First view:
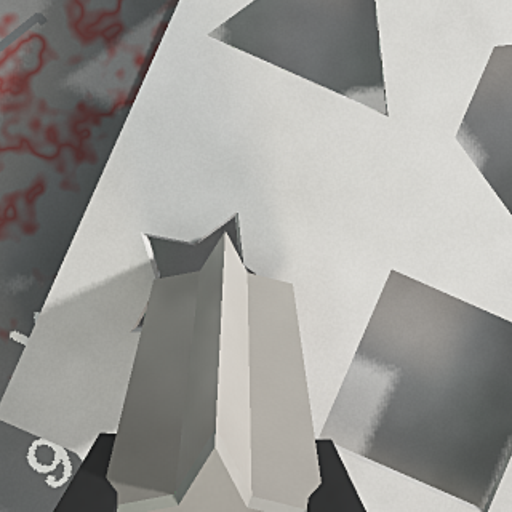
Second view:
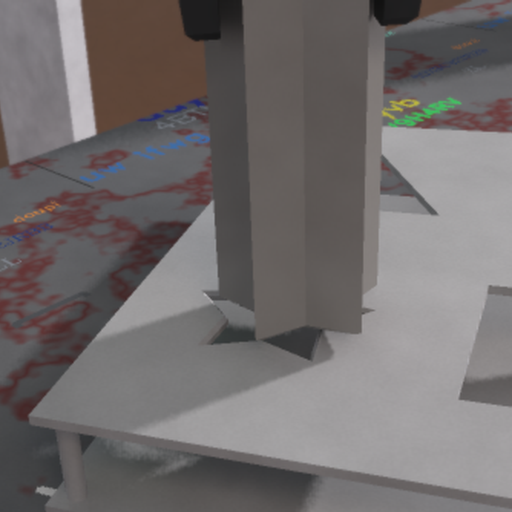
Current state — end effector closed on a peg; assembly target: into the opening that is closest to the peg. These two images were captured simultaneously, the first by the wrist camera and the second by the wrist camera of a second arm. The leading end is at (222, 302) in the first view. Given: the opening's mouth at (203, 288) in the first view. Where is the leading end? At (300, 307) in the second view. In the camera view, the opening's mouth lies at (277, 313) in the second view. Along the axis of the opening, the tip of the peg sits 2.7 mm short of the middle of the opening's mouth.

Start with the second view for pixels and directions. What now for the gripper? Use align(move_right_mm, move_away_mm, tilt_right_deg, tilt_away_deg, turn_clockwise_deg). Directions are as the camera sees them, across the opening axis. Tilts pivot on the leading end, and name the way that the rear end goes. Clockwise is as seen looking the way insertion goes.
align(-5.6, 1.9, 0, 0, 22)
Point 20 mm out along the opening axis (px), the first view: (200, 323)
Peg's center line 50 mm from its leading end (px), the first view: (217, 407)
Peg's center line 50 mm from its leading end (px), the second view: (298, 99)
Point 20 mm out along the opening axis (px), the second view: (275, 237)
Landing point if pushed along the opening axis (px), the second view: (300, 317)
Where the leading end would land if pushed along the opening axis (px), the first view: (222, 298)
